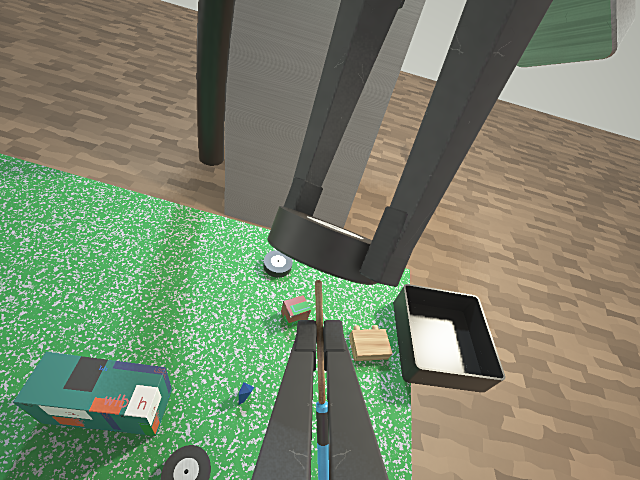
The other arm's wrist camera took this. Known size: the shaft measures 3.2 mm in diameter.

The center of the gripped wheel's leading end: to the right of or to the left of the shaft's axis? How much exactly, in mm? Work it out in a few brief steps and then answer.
Leading end at [322, 260], shaft at [318, 280]
Gap along the axis ≈ 14.0 mm
Pushed straight on, it lands at [323, 297]
Its miss has a component of 4.4 px to the right
Scale that way ≈ 2.41 px/mm
Offset = 4.4 / 2.41 = 1.8 mm
So: 1.8 mm right

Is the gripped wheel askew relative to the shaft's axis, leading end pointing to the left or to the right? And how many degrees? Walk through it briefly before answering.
Leading end at [322, 260]
10 mm back along its center line: [332, 235]
If it were straight, that would be at [321, 234]
The difference has a component of 10.6 px to the right
At about 2.73 px/mm, that's 10.6 / 2.73 = 3.9 mm
Its back end leans asin(3.9 / 10) = 23° that way, so its leading end points to the left
So: 23° left

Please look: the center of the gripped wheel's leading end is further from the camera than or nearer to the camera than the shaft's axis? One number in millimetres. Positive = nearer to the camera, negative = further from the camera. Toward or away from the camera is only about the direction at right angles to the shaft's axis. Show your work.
Leading end at [322, 260], shaft at [318, 280]
Gap along the axis ≈ 14.0 mm
Pushed straight on, it lands at [323, 297]
Its miss has a component of 17.1 px nearer to the camera
Scale that way ≈ 0.64 px/mm
Offset = 17.1 / 0.64 = 26.7 mm
So: +26.7
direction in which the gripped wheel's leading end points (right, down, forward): [-0.36, 0.93, 0.10]
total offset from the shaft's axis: 26.6 mm
